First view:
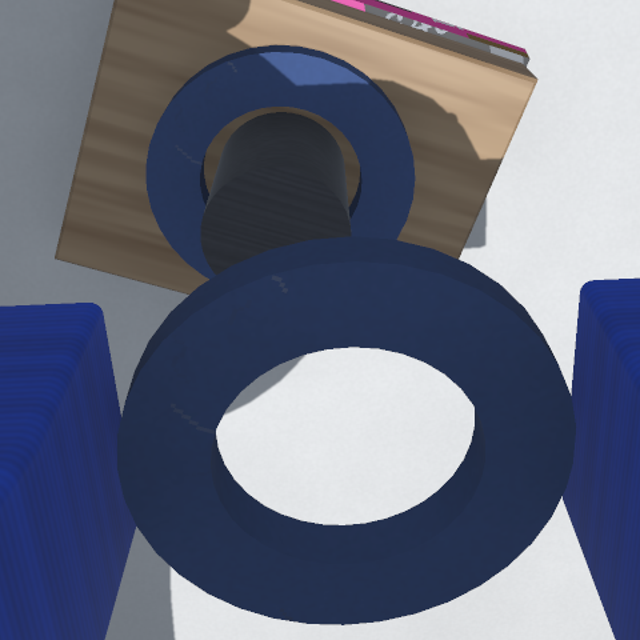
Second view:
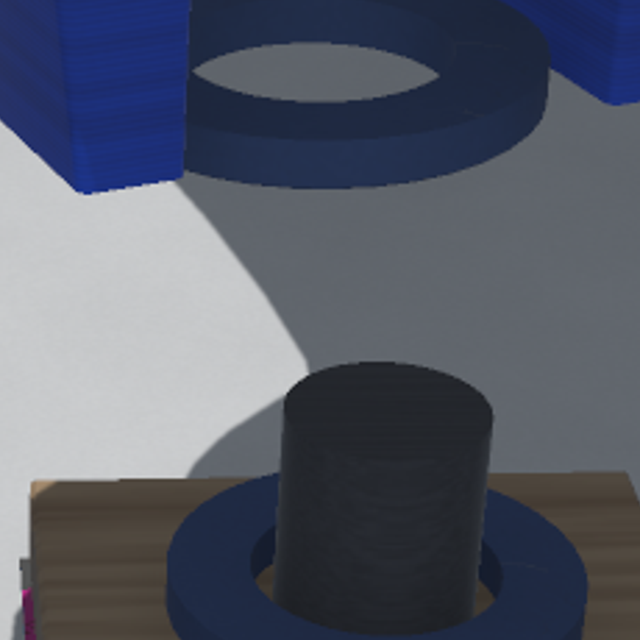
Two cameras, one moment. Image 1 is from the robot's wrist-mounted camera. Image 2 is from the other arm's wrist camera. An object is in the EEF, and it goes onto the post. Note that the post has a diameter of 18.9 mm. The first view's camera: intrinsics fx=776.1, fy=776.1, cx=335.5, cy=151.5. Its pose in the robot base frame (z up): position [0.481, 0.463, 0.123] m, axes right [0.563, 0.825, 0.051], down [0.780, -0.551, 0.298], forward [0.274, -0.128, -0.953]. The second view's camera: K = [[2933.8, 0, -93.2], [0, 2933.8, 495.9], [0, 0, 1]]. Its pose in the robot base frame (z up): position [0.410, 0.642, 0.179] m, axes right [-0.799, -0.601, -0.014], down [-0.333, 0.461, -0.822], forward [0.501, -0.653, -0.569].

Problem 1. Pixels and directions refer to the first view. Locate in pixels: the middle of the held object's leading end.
(346, 427)
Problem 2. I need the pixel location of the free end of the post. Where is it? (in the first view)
(276, 237)
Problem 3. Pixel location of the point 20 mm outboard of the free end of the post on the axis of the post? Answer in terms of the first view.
(267, 329)
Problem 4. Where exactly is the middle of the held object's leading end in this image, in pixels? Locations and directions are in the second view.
(314, 94)
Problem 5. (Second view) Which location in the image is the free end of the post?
(388, 410)
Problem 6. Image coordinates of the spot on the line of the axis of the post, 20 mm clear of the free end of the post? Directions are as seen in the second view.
(403, 209)
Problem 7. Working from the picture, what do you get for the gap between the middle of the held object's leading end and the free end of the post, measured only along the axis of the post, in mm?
30.5 mm
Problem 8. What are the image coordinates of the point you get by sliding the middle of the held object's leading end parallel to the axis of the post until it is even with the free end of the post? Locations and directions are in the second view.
(295, 407)
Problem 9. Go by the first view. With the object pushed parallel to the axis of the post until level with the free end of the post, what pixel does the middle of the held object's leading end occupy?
(336, 260)
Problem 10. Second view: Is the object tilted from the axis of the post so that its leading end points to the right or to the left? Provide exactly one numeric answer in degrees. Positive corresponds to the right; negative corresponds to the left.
1.1
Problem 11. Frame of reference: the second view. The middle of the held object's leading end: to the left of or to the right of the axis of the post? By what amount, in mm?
left, 8.3 mm
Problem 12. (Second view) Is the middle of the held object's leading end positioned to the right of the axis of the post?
no
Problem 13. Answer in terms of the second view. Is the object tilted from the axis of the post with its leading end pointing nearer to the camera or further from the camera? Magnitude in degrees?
further, 0.5 degrees
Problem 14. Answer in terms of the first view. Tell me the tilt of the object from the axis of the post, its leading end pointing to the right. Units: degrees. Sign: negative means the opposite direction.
-1.2
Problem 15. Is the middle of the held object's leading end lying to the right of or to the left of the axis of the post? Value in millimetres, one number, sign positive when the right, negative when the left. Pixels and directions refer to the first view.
7.7
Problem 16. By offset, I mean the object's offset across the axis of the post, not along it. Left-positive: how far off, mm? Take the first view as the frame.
-7.7 mm
